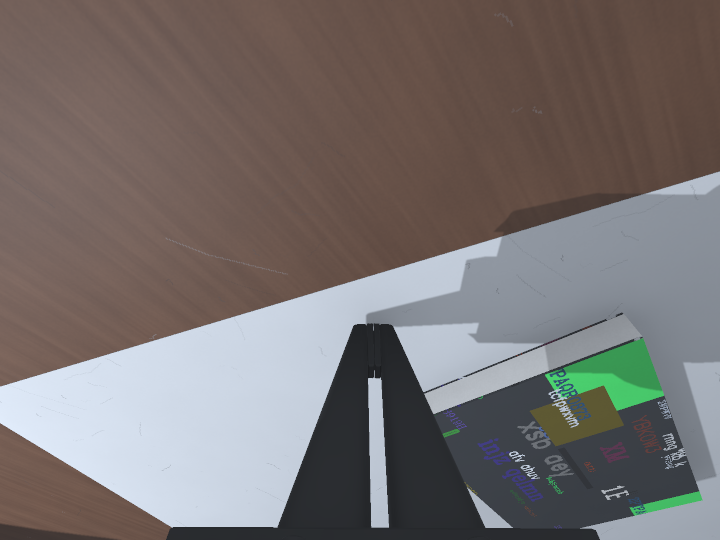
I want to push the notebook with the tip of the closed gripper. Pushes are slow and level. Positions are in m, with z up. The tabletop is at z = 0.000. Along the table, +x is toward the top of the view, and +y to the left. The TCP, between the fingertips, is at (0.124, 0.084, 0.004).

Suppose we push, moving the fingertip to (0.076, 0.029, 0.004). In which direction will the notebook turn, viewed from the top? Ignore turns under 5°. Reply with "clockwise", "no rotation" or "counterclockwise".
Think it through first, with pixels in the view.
The push goes from (372, 329) to (495, 408).
In the view, it goes mostly right.
The center of mass is at (562, 455). Projected to the push's height, it's at (560, 450).
The push's line passes through the center of mass.
Pushing right, through the center of mass, slides it with almost no turn.
Answer: no rotation

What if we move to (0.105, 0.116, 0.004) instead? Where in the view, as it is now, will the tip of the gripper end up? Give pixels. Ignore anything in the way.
(291, 363)

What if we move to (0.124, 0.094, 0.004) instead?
(346, 329)

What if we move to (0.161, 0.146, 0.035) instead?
(125, 312)
